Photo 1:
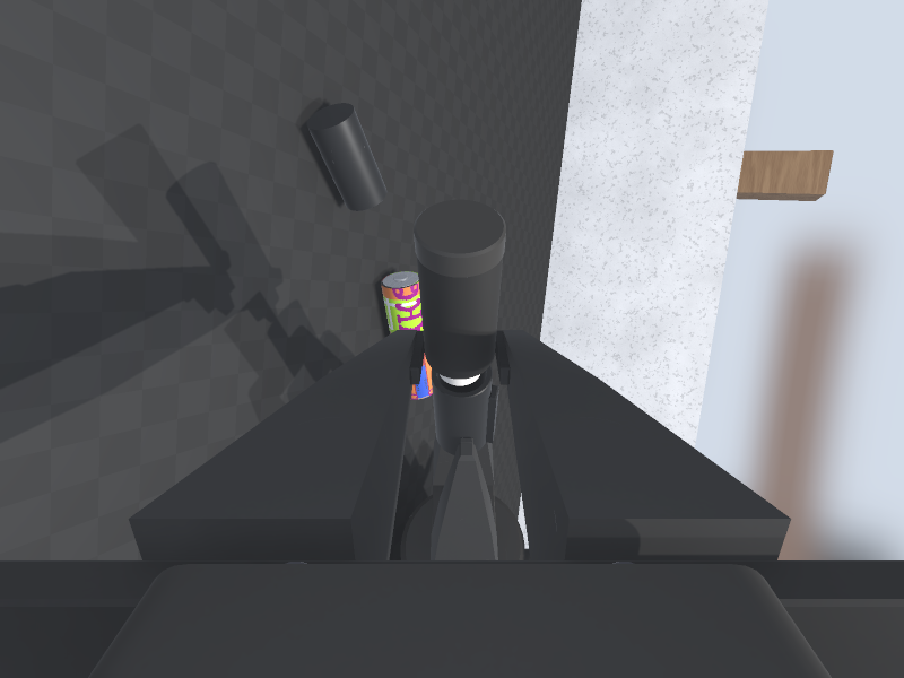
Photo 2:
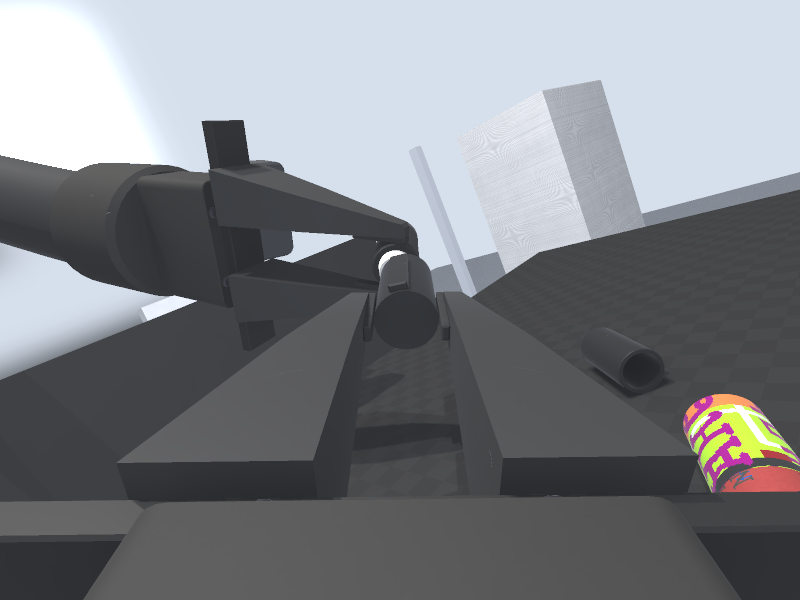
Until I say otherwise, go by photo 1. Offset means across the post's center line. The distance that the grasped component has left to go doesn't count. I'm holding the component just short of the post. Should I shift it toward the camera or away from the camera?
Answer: I should shift it toward the camera.
